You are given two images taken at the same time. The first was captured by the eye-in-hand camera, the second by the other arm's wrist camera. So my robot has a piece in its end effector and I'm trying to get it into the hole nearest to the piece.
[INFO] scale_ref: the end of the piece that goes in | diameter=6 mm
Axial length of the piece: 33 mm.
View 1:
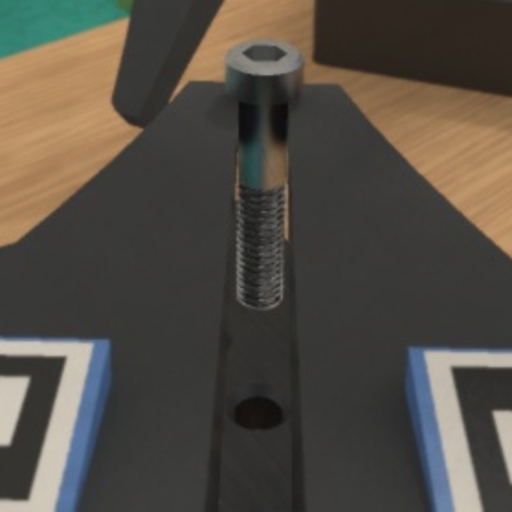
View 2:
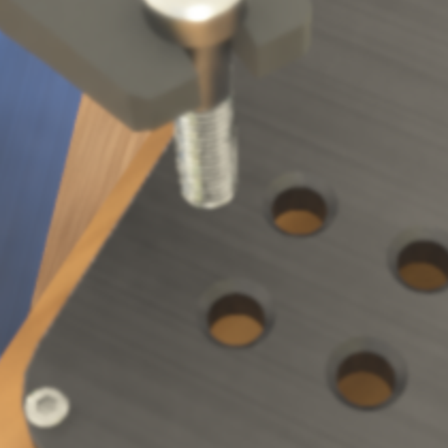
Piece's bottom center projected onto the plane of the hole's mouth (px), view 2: [214, 282]
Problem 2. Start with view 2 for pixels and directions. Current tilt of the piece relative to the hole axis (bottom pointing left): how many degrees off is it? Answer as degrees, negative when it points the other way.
-1
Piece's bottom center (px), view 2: [209, 184]
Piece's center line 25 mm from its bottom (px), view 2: [197, 33]
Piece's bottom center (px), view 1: [259, 297]
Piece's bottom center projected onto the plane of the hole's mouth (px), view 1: [258, 431]
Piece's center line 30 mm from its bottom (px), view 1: [264, 80]
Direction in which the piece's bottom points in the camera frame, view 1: [-0.02, 0.95, 0.33]
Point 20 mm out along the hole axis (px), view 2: [233, 222]
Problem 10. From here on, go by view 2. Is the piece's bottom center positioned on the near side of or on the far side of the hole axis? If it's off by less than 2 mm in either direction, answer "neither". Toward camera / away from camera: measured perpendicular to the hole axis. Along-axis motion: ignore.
Far side
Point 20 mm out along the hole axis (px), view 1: [259, 280]
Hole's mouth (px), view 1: [258, 406]
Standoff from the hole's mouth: 20.9 mm
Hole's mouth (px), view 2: [236, 313]
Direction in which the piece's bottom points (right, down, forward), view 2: [0.04, 0.52, 0.85]
